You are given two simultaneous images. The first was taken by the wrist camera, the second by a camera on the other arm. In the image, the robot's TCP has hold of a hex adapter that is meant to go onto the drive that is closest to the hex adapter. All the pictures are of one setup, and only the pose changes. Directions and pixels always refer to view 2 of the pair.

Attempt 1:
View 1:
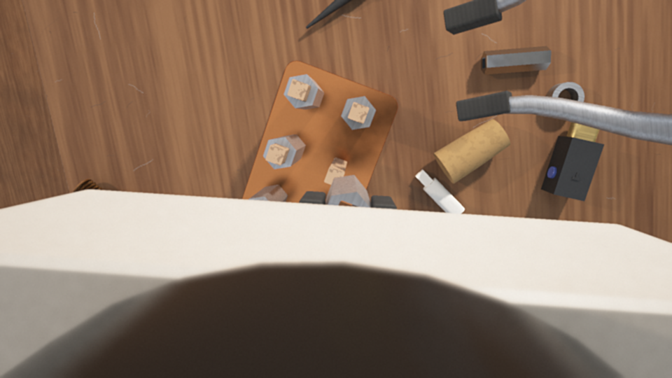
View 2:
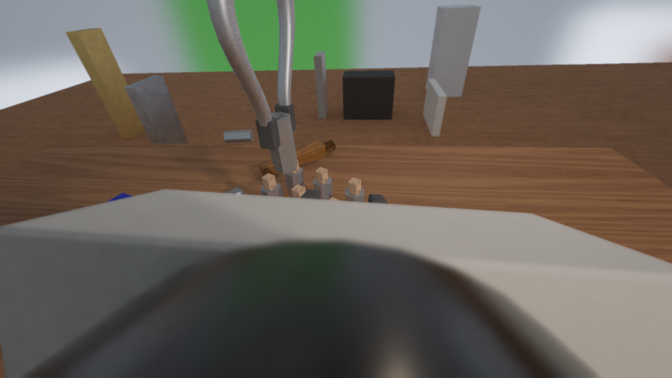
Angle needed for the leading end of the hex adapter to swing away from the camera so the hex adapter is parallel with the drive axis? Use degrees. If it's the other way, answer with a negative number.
-2

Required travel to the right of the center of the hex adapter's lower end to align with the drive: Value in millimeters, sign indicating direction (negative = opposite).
7

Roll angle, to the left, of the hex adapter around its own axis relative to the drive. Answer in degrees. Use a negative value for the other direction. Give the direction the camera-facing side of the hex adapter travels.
1

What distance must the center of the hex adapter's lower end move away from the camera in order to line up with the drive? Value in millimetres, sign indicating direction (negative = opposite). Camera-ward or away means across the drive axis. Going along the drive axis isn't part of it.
5

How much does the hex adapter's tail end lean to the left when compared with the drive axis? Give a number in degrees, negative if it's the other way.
1
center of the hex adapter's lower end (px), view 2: [286, 167]

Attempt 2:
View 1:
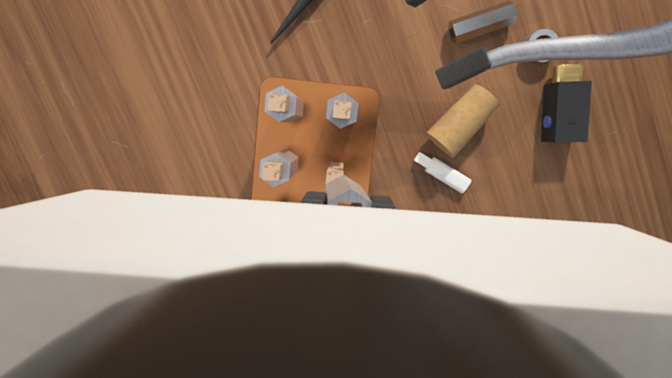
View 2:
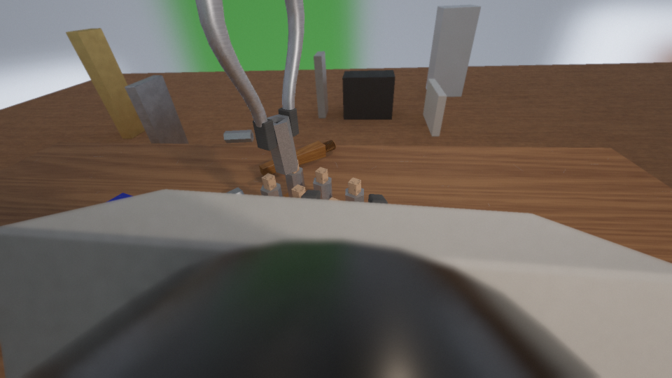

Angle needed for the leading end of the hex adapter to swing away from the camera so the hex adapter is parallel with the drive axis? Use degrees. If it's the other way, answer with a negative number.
-2

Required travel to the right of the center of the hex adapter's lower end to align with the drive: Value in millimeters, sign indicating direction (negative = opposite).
7

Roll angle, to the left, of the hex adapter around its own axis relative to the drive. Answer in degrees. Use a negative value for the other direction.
-3

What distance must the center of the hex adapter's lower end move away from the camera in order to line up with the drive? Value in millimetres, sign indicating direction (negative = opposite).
0

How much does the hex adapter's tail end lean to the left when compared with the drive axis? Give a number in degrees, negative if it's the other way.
3
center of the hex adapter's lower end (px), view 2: [287, 168]

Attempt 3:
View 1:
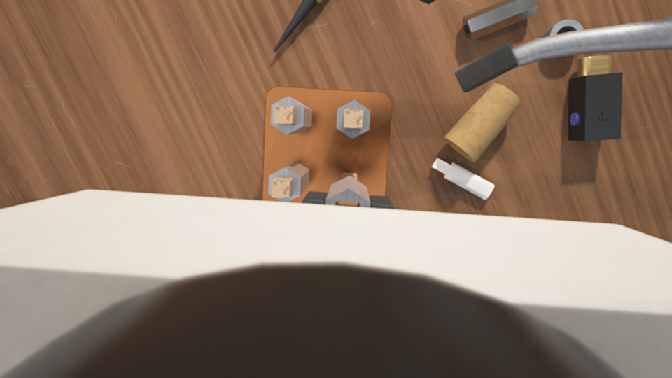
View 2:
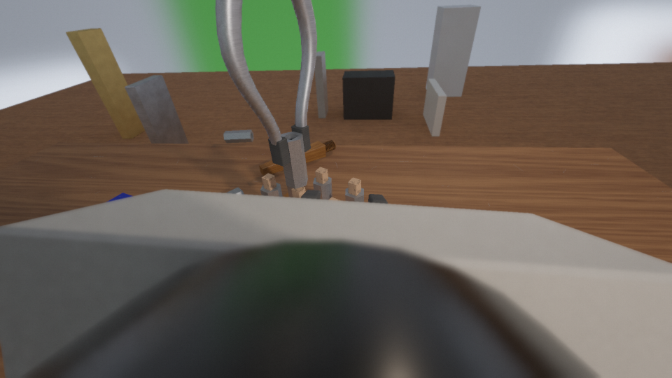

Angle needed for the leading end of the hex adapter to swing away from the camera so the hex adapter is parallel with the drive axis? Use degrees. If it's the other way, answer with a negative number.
0

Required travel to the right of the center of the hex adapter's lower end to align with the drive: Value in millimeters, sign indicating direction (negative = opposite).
0

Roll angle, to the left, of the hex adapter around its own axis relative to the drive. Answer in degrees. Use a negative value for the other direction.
0

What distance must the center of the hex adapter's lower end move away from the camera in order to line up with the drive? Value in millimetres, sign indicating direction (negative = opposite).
0

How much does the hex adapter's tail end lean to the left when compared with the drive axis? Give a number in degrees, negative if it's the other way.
0
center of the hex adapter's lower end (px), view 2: [297, 182]

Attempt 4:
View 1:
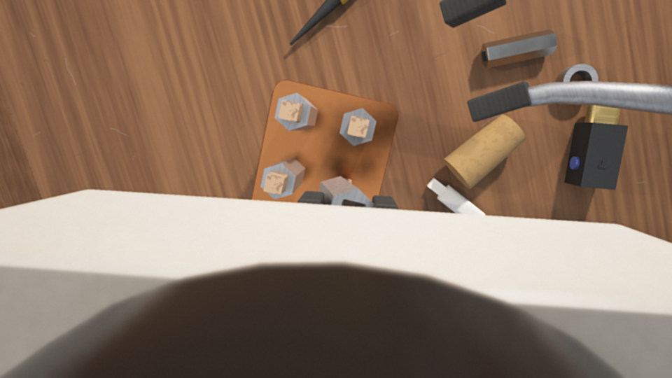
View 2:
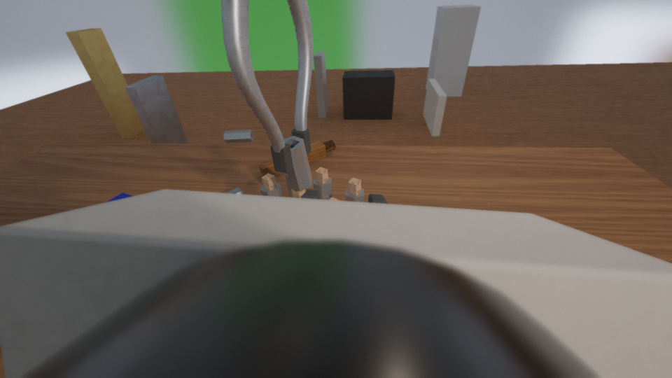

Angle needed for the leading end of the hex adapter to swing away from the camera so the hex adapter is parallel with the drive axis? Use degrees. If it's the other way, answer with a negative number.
-9

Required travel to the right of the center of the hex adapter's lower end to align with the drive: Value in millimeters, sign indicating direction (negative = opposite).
-4

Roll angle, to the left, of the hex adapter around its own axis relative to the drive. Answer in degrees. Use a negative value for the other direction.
2

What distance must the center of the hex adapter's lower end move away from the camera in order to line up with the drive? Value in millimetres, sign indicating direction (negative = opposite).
-1

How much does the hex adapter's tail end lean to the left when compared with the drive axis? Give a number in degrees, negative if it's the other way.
5
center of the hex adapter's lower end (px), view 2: [302, 183]
